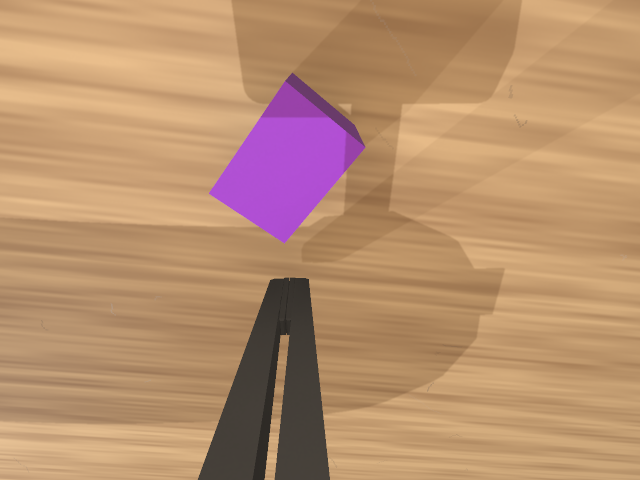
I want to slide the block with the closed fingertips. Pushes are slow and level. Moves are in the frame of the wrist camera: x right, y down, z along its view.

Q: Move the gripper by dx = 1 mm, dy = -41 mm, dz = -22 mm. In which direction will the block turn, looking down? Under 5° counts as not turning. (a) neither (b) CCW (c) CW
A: a

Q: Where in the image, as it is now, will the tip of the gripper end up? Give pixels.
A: (288, 162)

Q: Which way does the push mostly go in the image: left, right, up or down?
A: up
